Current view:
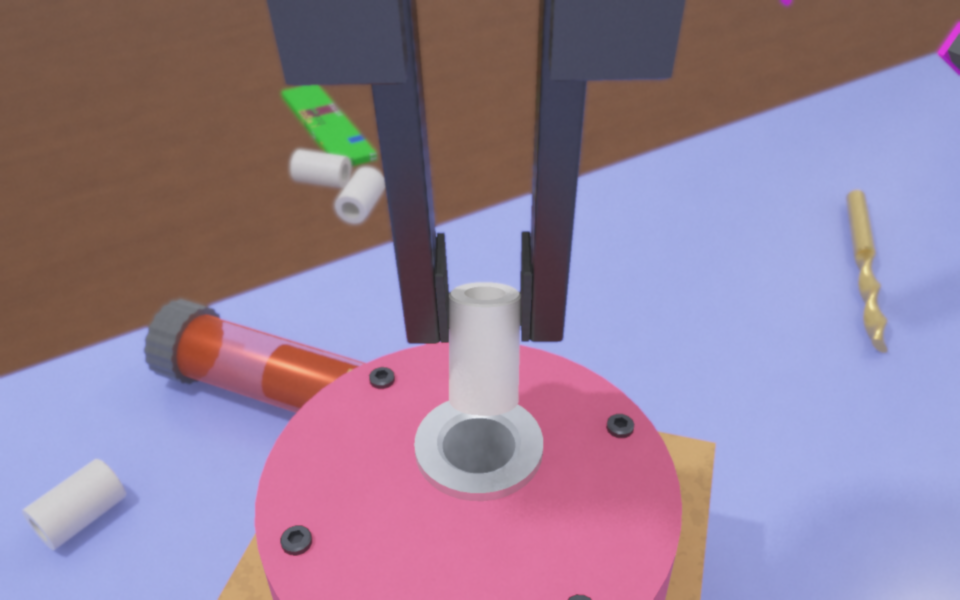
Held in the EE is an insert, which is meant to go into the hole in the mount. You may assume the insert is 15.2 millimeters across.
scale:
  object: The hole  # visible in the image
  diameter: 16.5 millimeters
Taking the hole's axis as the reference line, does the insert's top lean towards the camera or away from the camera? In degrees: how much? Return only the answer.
away, 20°
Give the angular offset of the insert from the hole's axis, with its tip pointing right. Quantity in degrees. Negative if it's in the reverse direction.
-1
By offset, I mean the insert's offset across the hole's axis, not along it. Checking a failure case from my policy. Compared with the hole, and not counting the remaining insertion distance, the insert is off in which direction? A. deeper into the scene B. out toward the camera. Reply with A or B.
A
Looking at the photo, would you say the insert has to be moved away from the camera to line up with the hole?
No
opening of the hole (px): (478, 441)
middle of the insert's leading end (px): (483, 400)
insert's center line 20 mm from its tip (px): (484, 315)
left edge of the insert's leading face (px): (449, 399)
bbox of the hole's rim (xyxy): [442, 414, 515, 469]
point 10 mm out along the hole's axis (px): (478, 410)
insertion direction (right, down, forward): [0.01, 0.77, 0.64]
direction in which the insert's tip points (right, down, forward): [-0.01, 0.94, 0.33]
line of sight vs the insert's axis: 64°
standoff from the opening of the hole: 10.2 mm
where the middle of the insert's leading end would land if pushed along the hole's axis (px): (484, 431)
